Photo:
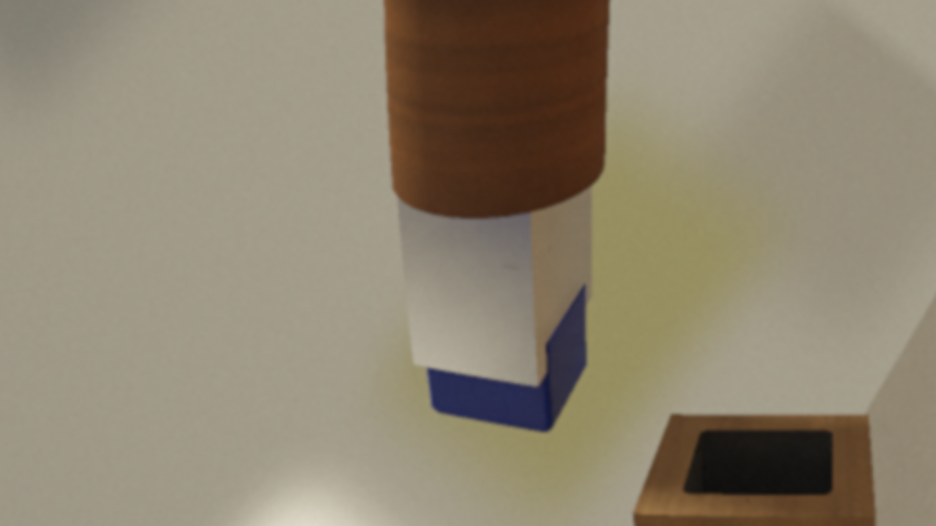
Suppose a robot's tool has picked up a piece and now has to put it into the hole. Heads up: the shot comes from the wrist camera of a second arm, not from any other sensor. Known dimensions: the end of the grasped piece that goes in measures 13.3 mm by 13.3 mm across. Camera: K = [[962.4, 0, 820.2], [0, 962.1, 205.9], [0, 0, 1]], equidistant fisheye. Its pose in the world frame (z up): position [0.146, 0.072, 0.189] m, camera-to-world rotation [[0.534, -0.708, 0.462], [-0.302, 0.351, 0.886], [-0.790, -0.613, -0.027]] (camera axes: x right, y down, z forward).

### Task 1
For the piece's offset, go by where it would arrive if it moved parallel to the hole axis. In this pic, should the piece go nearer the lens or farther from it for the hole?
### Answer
Nearer

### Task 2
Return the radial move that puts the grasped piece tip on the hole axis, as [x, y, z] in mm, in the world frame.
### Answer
[10.1, -13.9, -21.6]

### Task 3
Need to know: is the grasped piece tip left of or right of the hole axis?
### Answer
left

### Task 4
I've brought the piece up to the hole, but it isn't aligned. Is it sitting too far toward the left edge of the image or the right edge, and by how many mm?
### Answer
The left edge, 24.4 mm

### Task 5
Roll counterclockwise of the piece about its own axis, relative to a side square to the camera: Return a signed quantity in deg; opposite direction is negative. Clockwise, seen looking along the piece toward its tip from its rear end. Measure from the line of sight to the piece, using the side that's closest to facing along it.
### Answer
-22.6

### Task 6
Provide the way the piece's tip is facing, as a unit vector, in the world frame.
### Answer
[-0.53, 0.69, -0.50]

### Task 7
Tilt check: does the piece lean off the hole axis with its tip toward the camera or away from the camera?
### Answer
away

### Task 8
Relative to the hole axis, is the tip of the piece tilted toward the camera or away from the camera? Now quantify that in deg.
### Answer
11.2° away

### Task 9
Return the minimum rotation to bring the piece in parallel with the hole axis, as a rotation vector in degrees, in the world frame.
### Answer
[-9, -2, 7]

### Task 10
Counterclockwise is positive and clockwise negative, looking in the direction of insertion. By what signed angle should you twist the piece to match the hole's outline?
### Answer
+2.9°

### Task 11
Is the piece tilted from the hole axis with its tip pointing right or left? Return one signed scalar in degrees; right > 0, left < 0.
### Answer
-4.0
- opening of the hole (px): (761, 460)
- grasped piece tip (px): (511, 389)
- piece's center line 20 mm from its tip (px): (501, 214)
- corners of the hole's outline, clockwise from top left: (700, 429), (833, 429), (832, 495), (680, 494)
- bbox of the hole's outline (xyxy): [680, 429, 833, 495]
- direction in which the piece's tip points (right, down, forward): [-0.10, 0.92, 0.38]
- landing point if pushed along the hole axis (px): (516, 424)
